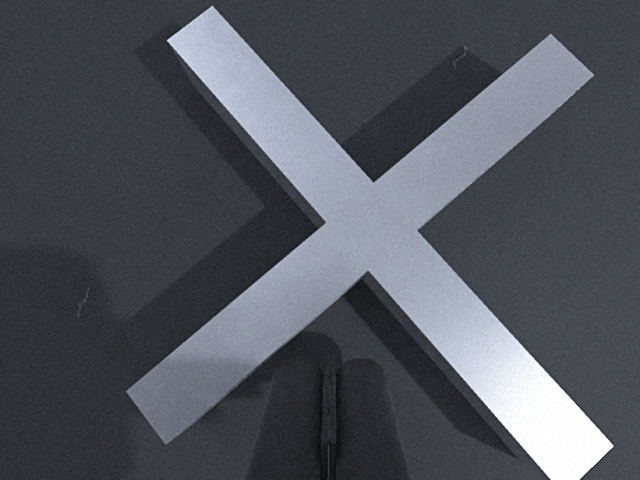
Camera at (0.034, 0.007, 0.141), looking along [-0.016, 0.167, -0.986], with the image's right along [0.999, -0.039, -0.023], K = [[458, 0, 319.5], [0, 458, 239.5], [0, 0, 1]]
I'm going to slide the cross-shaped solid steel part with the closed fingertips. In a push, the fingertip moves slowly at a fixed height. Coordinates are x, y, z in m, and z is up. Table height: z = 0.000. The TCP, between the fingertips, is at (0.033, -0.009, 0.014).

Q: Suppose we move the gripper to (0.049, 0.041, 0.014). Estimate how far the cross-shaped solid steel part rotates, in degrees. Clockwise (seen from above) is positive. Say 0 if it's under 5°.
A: 0

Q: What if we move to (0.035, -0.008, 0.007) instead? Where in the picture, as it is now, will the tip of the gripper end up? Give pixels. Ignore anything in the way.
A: (337, 370)

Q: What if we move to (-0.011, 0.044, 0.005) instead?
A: (178, 201)
